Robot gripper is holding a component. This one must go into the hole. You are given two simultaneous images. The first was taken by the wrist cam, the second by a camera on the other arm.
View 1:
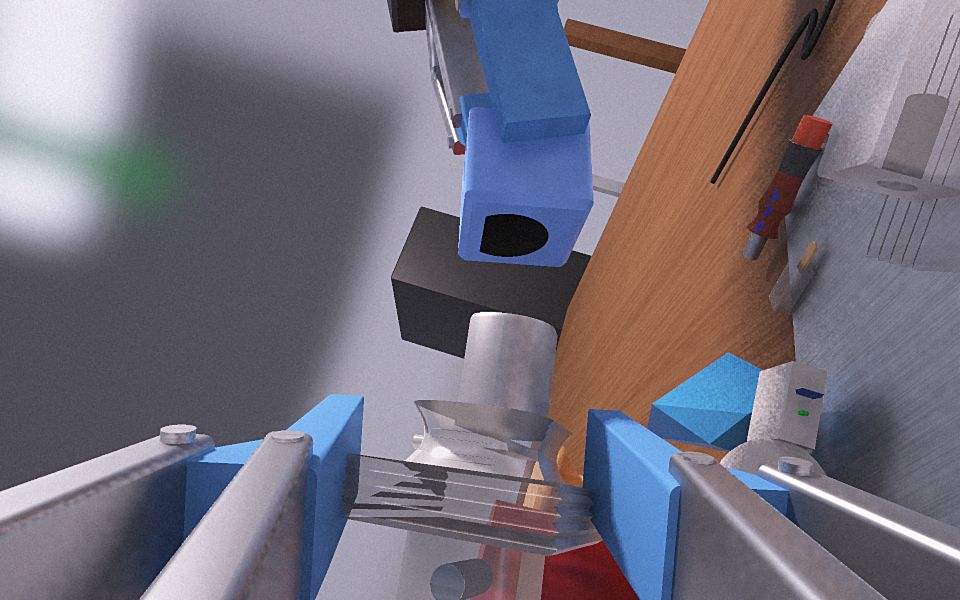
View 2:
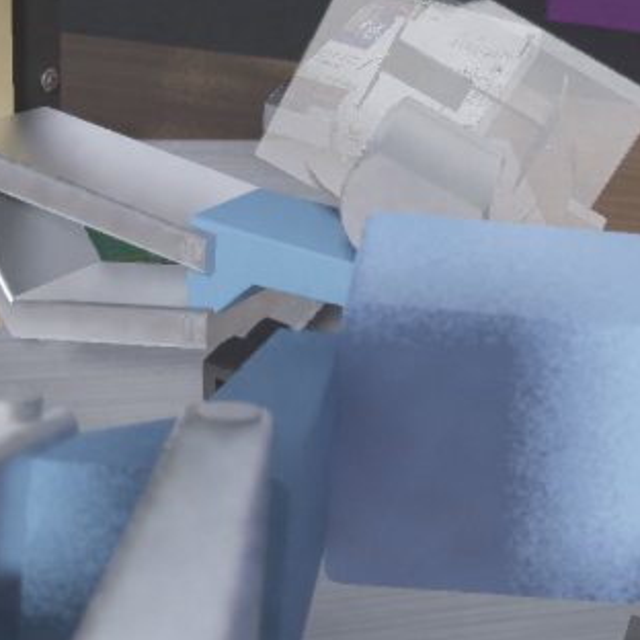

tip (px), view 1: [509, 326]
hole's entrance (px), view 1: [506, 236]
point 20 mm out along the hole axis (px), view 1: [505, 304]
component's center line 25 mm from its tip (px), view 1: [495, 437]
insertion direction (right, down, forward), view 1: [0.04, -0.91, 0.42]
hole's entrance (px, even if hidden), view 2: [501, 312]
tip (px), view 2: [411, 214]
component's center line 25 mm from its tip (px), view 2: [440, 151]
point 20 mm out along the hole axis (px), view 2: [497, 251]
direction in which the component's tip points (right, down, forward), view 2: [-0.11, 0.38, -0.92]
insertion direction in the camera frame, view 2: [0.03, 0.31, -0.95]
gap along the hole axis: 30.9 mm
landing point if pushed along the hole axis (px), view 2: [399, 301]
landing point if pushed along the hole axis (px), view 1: [511, 211]
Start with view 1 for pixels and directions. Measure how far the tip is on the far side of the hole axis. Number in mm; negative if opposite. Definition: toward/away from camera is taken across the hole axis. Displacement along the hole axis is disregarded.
-12.3
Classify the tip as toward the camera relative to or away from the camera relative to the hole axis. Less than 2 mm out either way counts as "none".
toward
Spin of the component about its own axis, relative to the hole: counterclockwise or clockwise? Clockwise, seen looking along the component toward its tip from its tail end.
counterclockwise
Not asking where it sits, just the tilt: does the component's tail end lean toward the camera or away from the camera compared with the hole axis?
away
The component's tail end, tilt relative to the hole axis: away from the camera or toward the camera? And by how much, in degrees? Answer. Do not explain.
7.2 deg away
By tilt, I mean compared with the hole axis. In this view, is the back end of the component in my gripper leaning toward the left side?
Yes
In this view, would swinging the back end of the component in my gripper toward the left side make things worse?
Yes
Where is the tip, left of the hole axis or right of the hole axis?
right
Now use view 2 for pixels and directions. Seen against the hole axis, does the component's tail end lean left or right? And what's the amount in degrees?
8.1 deg right
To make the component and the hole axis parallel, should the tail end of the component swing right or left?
left
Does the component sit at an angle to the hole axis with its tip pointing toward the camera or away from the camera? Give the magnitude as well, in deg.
5.0 deg away
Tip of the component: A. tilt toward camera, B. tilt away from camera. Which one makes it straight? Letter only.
A
